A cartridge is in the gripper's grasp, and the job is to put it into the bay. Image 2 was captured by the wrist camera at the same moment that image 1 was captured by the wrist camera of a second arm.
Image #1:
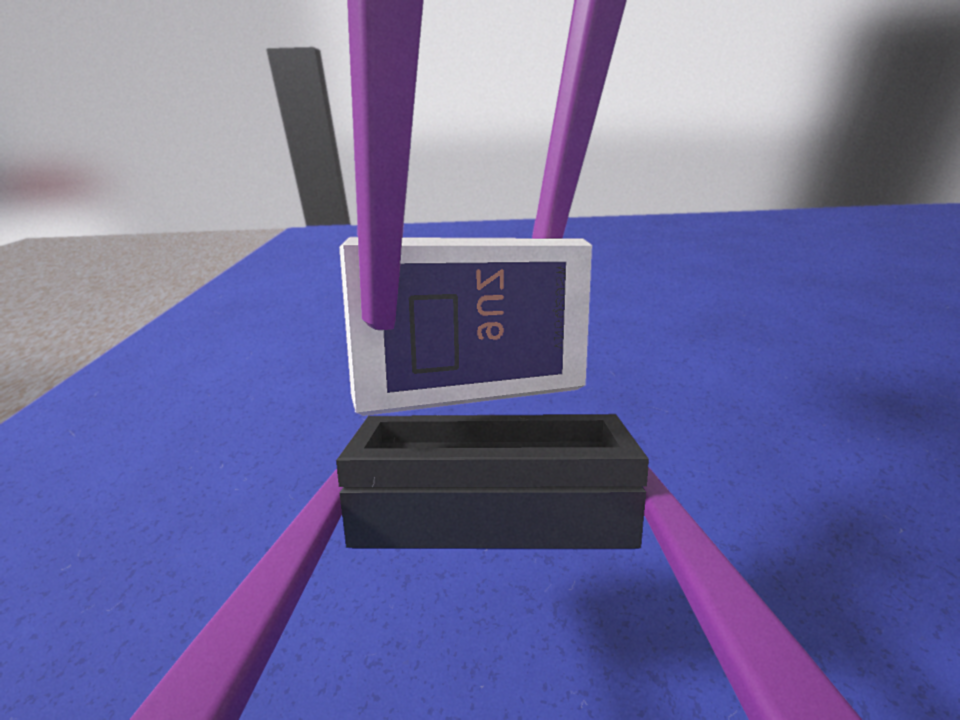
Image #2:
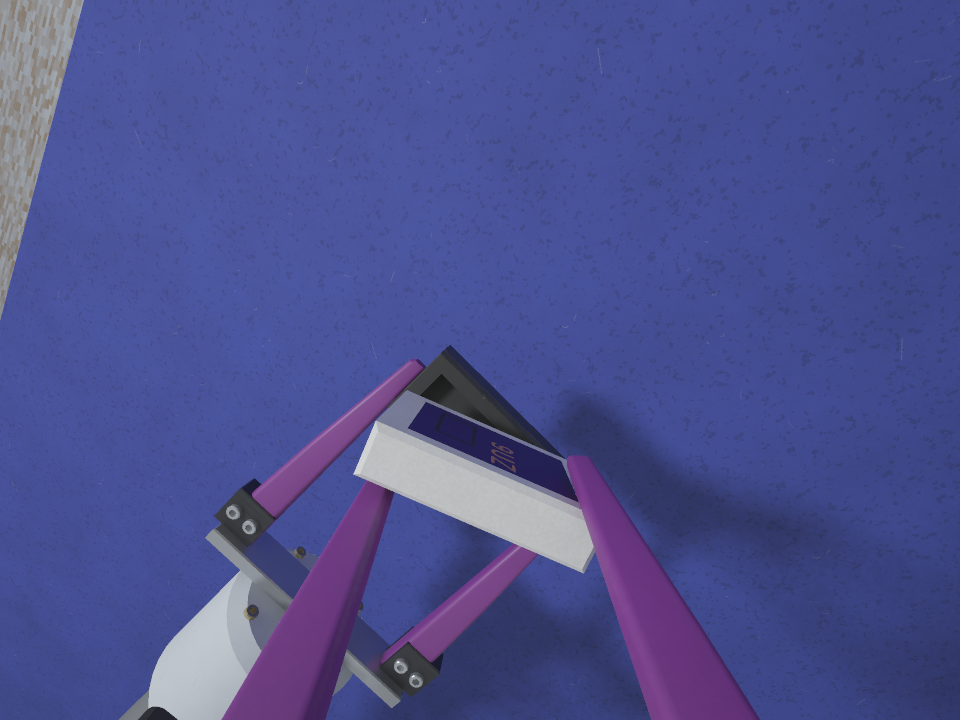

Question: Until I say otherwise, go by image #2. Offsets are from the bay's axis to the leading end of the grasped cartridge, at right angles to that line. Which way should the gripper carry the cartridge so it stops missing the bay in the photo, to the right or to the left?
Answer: It should carry it to the right.
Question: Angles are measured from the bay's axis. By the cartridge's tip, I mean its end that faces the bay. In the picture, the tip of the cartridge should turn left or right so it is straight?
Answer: right
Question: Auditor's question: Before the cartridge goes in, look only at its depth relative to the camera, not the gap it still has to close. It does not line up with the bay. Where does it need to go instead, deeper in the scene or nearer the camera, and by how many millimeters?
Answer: Deeper in the scene, 5.3 mm
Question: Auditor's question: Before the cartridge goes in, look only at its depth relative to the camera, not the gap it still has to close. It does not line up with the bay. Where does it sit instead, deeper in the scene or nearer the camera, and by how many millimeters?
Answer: Nearer the camera, 5.3 mm
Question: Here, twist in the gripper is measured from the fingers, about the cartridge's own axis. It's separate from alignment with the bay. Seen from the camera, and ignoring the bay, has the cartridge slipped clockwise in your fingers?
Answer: Yes
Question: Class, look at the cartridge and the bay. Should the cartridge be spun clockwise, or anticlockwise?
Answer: clockwise
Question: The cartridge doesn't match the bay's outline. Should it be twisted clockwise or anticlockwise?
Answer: clockwise
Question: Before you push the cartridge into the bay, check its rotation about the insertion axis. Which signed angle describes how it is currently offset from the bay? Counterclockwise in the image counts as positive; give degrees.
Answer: +21°
